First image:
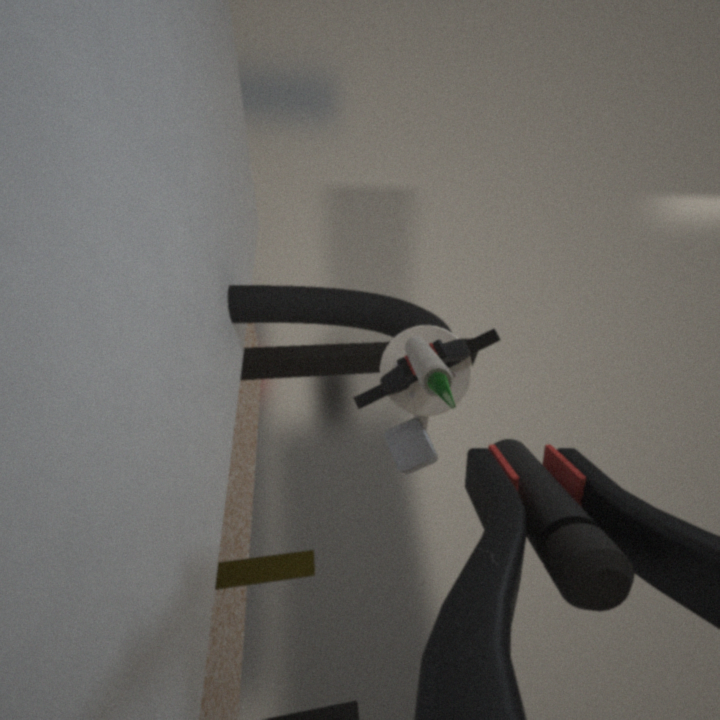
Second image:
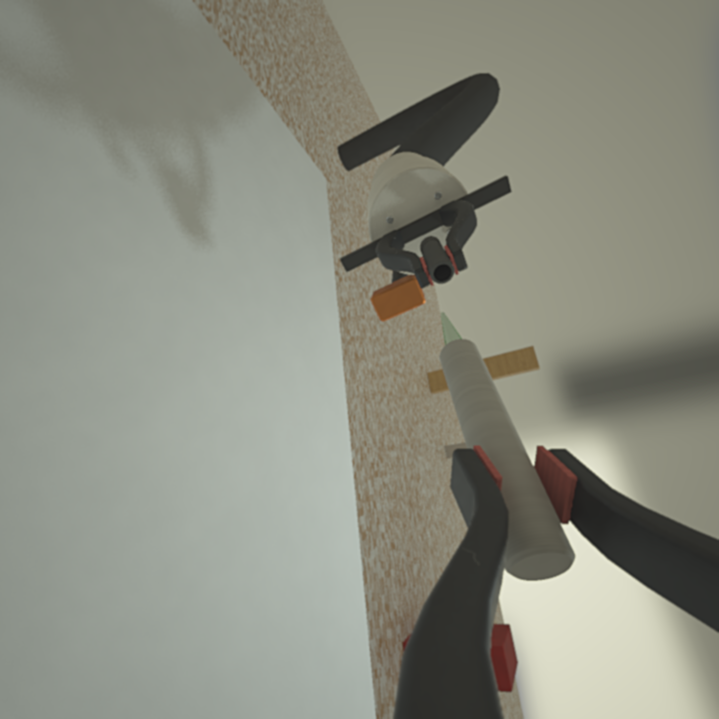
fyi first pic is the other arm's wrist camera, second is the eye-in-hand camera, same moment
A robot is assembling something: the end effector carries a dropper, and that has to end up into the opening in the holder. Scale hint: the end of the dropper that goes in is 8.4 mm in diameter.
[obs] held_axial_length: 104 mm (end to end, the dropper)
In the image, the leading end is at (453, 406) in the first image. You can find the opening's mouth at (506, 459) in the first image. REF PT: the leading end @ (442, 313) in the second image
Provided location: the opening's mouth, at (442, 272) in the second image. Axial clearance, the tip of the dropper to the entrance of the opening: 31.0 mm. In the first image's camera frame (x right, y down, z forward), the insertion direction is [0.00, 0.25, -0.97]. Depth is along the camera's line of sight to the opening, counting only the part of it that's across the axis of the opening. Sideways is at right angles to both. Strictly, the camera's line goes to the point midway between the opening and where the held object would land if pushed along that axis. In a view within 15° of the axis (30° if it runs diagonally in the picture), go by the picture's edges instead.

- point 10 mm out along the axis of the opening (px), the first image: (493, 441)
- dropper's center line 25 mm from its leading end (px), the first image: (439, 385)
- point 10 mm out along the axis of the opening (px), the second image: (446, 281)
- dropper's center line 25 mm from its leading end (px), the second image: (455, 346)
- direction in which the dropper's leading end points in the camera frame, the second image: [-0.02, -0.60, 0.80]
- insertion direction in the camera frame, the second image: [-0.02, -0.60, 0.80]
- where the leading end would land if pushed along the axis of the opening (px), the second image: (431, 283)
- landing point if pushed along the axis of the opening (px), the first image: (480, 449)

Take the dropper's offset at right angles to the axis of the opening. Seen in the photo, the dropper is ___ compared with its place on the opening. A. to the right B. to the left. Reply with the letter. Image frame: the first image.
B

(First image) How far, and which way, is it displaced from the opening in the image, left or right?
4 mm left

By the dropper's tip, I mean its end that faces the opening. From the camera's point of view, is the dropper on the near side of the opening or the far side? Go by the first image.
The near side.

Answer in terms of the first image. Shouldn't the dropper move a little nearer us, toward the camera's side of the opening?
No

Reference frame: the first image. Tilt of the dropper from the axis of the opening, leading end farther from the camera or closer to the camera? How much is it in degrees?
0°

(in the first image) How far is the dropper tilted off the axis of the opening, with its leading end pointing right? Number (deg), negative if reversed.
0

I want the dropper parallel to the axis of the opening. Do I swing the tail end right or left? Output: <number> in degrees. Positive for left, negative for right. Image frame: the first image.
0

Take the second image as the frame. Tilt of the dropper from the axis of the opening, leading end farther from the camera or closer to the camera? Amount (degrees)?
0°
